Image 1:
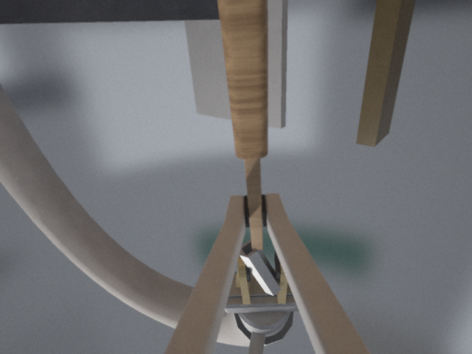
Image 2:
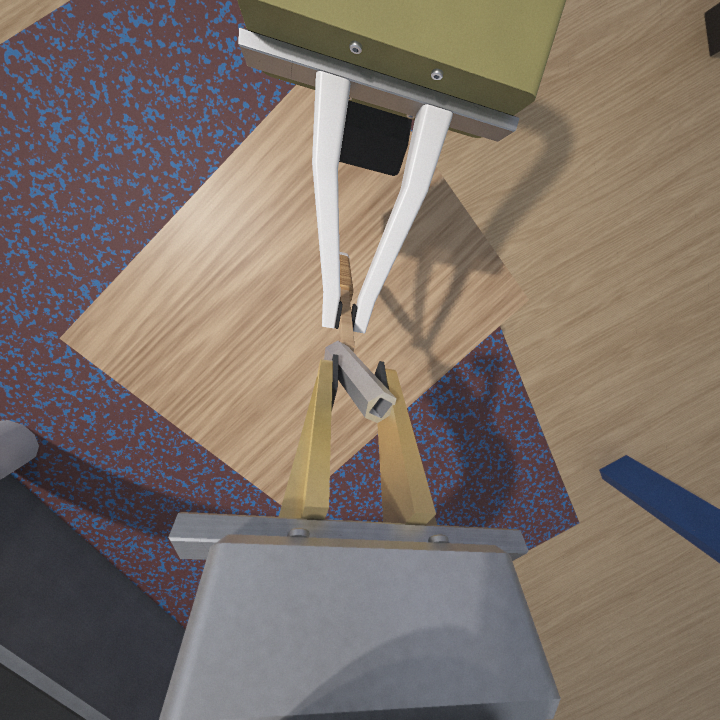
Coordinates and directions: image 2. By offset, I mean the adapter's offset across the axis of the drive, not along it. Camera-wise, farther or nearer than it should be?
Nearer
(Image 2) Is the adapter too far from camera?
No
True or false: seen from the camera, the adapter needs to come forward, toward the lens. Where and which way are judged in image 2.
False
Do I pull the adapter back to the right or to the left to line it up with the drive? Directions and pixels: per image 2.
right
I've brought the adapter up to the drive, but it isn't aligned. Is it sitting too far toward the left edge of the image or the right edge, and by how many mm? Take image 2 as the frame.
The left edge, 5.3 mm
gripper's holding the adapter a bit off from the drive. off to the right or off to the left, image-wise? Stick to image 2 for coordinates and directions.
to the left
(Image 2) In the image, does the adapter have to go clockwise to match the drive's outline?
No.
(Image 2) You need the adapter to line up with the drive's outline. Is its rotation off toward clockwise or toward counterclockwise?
It's off toward clockwise.
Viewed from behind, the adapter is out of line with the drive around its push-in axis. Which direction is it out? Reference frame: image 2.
Clockwise
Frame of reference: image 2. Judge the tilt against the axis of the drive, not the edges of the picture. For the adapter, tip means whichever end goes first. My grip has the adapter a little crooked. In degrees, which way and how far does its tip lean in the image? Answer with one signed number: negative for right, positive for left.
20.4°
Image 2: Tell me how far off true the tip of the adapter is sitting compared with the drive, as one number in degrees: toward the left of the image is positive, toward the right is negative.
20.4°
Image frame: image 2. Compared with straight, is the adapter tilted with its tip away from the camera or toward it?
It's tilted with its tip away from the camera.
